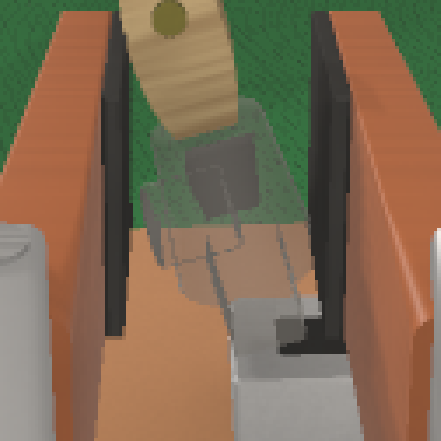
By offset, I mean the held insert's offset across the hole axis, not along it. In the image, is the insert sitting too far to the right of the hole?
No
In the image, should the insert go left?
No
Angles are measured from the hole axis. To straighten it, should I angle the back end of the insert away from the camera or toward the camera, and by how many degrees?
Away from the camera, 2 degrees
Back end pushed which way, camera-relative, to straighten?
Away from the camera.
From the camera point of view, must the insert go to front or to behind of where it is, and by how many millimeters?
To behind, 2.2 mm
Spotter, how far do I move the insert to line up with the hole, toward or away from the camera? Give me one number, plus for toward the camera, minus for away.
-2.2 mm
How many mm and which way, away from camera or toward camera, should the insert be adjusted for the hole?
2.2 mm away from the camera.
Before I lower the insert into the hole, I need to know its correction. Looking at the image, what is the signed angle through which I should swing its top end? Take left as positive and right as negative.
-14°
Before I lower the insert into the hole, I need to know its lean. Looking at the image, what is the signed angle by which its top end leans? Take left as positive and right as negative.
14°
